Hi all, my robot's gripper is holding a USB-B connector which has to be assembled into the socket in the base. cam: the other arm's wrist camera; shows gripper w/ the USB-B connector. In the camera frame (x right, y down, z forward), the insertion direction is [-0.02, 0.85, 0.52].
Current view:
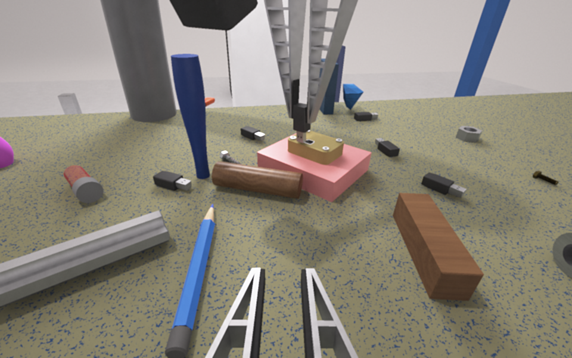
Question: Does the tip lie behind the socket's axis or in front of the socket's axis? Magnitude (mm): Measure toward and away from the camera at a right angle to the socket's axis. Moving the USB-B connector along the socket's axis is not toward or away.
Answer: Unclear from this view: somewhere between 9.0 mm in front and 3.0 mm behind. I'd look again from closer, or from another side.
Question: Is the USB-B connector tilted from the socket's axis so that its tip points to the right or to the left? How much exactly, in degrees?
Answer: 3 deg right
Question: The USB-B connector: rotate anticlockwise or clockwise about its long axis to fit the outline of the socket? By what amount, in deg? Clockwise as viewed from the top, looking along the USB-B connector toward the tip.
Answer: Can't tell exactly from this view: probably between 33 deg clockwise and 26 deg anticlockwise. I'd look again from closer, or from another side.
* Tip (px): (301, 141)
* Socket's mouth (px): (309, 141)
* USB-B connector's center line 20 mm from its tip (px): (301, 122)
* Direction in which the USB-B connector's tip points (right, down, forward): [0.04, 0.84, 0.54]
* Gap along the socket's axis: 1.8 mm
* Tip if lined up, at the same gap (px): (309, 140)
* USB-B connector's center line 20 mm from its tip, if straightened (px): (303, 121)
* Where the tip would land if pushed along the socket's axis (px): (301, 142)
